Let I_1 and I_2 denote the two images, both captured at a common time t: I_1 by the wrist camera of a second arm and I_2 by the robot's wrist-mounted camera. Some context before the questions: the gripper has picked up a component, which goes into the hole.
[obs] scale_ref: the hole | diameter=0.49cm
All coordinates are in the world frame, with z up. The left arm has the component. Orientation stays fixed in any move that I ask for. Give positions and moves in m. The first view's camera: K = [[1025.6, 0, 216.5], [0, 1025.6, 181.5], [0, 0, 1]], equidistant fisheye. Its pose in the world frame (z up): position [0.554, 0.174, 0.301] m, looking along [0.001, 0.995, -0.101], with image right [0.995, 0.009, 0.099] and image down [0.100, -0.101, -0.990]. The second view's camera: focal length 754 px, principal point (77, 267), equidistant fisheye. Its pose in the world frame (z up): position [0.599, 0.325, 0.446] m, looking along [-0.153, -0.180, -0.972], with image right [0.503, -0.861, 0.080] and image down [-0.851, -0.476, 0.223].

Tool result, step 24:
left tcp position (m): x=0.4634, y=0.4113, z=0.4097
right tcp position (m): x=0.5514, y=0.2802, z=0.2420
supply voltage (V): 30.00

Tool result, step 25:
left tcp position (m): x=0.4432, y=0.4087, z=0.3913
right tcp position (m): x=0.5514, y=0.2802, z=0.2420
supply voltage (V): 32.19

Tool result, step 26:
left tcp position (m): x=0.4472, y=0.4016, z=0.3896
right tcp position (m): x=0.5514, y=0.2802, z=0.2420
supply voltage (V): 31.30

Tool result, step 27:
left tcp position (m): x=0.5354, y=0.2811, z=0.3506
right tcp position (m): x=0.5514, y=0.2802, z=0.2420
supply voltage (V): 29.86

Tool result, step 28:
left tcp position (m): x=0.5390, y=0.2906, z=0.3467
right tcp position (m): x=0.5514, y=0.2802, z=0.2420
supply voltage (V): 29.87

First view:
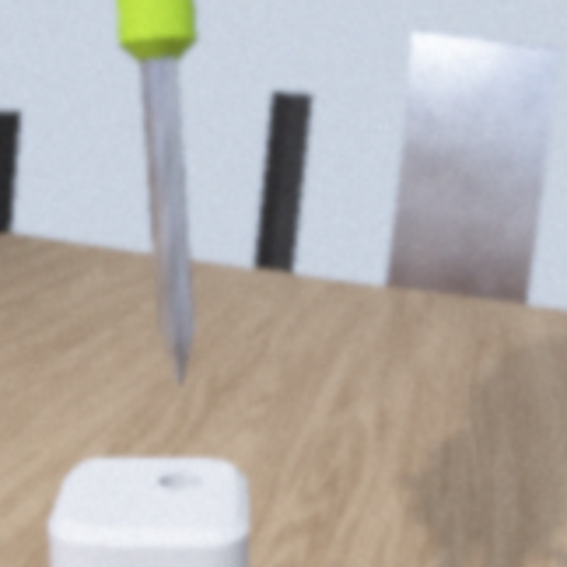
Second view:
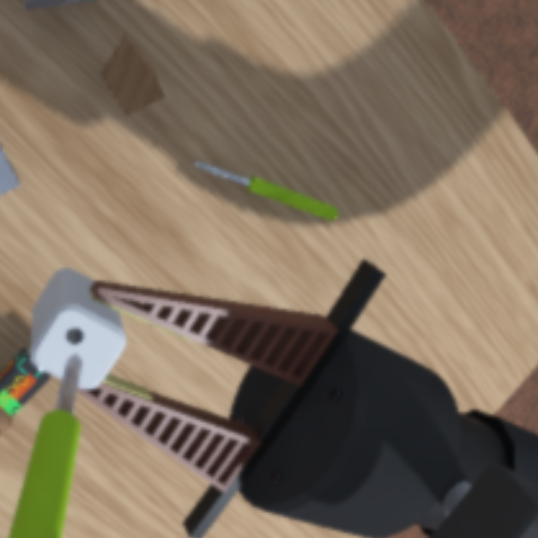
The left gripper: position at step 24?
x=0.4634, y=0.4113, z=0.4097

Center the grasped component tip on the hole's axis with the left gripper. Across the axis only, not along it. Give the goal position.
x=0.5388, y=0.2904, z=0.3467
